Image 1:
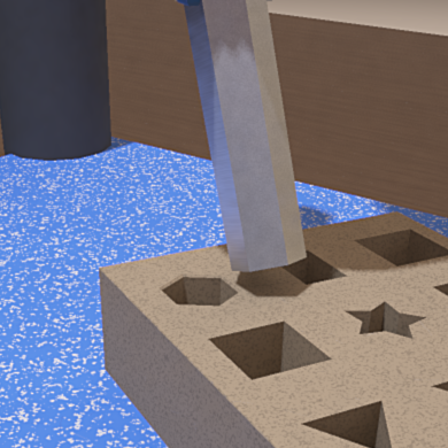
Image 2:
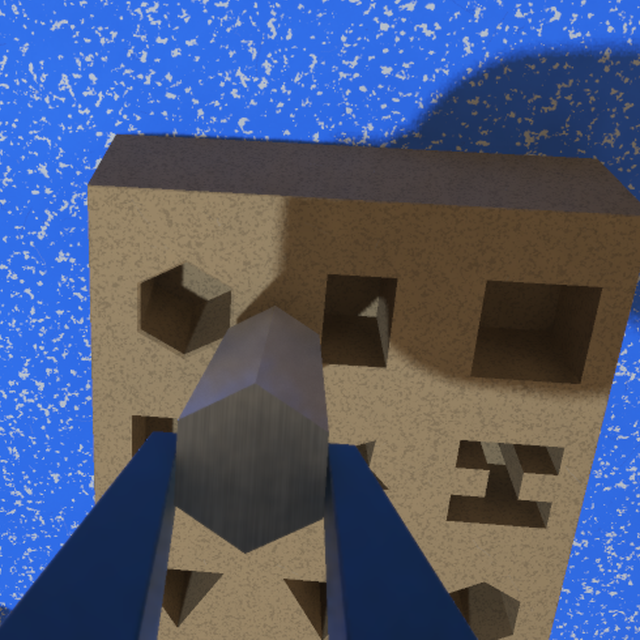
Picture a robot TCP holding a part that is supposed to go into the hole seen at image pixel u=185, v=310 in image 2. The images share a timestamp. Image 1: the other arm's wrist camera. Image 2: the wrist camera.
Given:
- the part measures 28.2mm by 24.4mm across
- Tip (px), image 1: x=268, y=263
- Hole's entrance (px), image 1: x=200, y=289
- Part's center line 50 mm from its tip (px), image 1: x=245, y=124
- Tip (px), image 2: x=272, y=357
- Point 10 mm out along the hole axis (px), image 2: x=181, y=328
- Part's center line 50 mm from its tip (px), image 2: x=264, y=398
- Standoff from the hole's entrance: 8.6 mm
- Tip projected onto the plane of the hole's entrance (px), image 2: x=272, y=341
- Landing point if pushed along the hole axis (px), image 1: x=267, y=285

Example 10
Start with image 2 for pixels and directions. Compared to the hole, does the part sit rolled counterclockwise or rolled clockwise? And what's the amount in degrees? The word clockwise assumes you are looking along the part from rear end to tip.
0°

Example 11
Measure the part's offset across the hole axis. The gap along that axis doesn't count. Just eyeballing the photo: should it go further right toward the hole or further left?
It should go further left.

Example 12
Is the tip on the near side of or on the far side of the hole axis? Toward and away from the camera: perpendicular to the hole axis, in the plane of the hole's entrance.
Far side

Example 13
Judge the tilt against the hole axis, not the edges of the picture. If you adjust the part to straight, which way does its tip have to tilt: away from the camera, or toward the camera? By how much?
Toward the camera, 20 degrees

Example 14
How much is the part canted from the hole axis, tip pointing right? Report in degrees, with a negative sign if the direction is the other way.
4

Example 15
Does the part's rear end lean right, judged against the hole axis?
No

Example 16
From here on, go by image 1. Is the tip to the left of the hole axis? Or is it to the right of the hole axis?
Right
